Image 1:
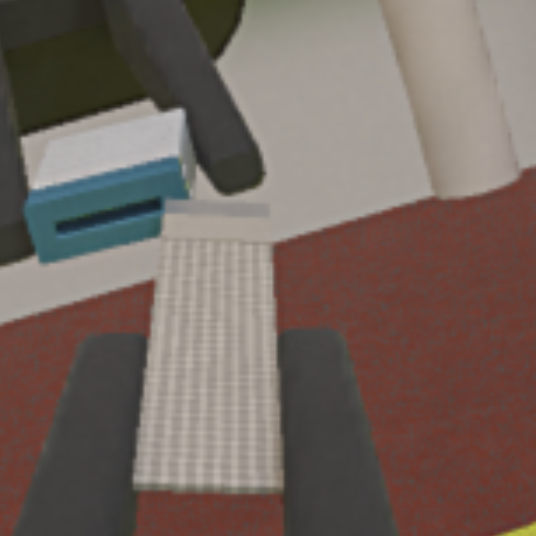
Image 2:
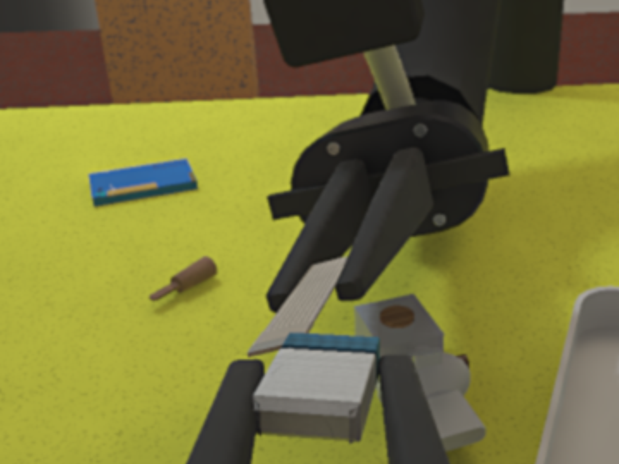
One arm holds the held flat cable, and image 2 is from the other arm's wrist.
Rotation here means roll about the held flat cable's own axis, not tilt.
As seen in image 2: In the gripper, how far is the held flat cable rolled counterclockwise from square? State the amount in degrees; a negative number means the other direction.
4
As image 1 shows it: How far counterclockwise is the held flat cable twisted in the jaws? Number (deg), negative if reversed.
-4
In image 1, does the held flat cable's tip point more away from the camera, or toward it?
Away
